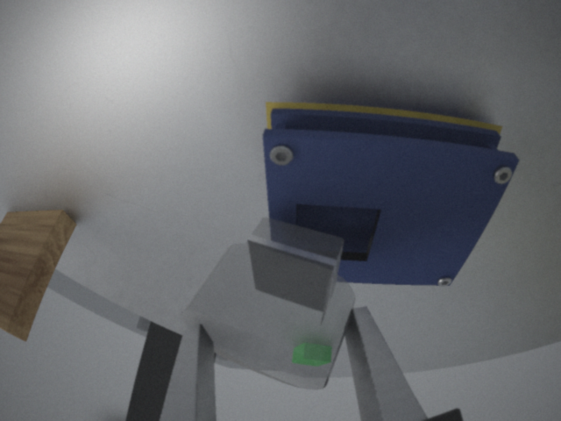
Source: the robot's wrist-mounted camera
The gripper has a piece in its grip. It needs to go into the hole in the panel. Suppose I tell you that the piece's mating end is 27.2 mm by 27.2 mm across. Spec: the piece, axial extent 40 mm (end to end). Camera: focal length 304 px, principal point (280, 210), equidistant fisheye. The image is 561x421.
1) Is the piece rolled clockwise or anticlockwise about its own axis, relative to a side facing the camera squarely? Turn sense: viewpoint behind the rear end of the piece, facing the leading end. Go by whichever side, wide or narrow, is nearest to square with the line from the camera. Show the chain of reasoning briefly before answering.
Across its leading end, its midline runs from (268, 243) to (338, 264)
Square to the camera, that would run from (269, 237) to (335, 269)
So it's rolled about 15° anticlockwise
Answer: Anticlockwise
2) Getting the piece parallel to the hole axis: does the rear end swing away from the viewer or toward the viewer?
Away
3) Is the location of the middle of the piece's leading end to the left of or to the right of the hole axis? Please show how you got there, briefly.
Leading end at (302, 253), hole at (335, 235)
Gap along the axis ≈ 7.7 mm
Pushed straight in, it lands at (304, 237)
Its miss has a component of 31.1 px to the left
Scale that way ≈ 2.76 px/mm
Offset = 31.1 / 2.76 = 11.3 mm
Answer: Left
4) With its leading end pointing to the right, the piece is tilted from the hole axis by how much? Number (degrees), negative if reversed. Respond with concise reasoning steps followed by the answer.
Leading end at (302, 253)
30 mm back along its center line: (266, 325)
If it were straight, that would be at (293, 333)
The difference has a component of 27.6 px to the left
At about 3.43 px/mm, that's 27.6 / 3.43 = 8.0 mm
Its rear end leans asin(8.0 / 30) = 15° that way, so its leading end points to the right
Answer: +15
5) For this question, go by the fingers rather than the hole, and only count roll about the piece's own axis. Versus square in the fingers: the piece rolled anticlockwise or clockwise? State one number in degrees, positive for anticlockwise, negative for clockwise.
-1
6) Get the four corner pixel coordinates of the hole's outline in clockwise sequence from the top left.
(296, 203), (381, 209), (366, 261), (295, 257)
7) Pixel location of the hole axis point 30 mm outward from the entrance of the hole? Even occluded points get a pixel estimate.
(333, 310)
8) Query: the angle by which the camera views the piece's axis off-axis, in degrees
52°
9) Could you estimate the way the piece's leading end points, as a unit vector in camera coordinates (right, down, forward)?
[0.39, -0.62, 0.68]
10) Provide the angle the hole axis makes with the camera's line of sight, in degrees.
48°
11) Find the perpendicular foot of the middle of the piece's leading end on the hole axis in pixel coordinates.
(335, 252)
